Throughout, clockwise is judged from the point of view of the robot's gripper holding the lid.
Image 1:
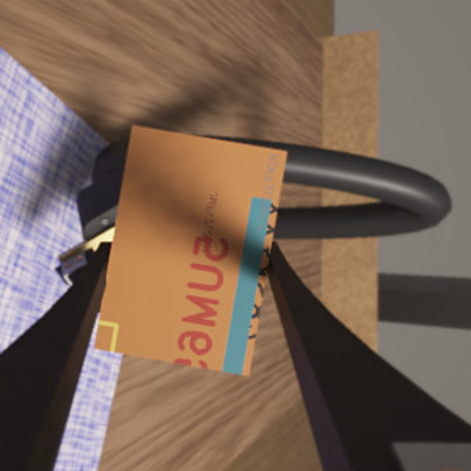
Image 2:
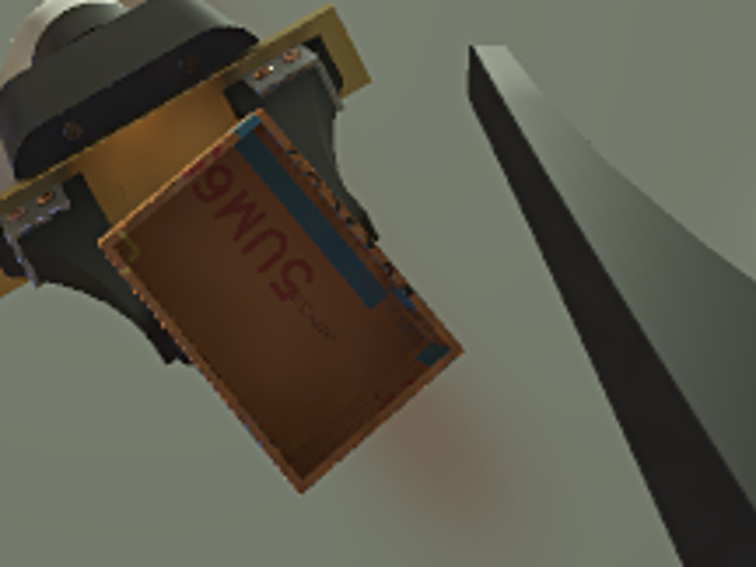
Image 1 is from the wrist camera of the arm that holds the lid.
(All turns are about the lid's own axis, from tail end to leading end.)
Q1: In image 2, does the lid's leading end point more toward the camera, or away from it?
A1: Toward
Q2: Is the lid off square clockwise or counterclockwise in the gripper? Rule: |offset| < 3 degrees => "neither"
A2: Clockwise
